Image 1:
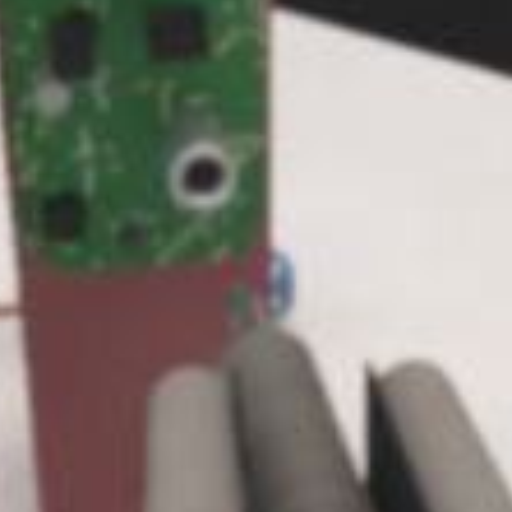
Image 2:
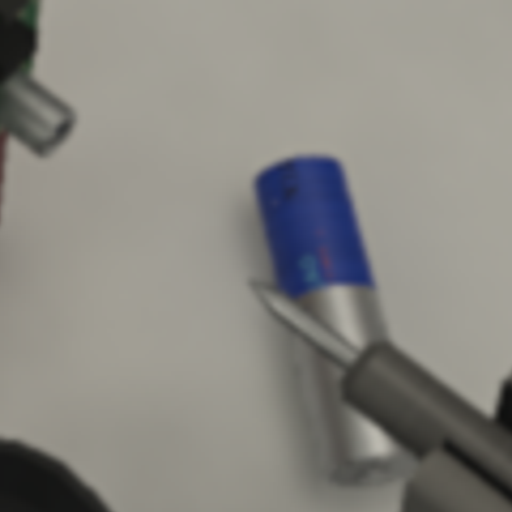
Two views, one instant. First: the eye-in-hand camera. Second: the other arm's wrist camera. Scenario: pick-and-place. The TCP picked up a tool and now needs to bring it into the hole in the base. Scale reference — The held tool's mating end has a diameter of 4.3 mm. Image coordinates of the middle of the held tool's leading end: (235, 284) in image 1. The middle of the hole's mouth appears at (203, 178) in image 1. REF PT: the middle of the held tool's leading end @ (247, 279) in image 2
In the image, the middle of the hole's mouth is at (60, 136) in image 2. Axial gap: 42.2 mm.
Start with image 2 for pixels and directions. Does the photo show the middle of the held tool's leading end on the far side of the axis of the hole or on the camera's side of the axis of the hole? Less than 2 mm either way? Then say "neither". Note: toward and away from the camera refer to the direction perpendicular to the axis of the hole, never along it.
Camera's side
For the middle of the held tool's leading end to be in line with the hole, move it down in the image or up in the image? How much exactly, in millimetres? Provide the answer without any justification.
0 mm
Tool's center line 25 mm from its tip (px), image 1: (266, 380)
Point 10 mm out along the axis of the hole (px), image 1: (212, 205)
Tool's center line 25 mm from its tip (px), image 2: (371, 375)
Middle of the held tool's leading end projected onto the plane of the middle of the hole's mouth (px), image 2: (56, 132)
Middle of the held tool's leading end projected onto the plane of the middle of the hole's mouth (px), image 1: (195, 160)
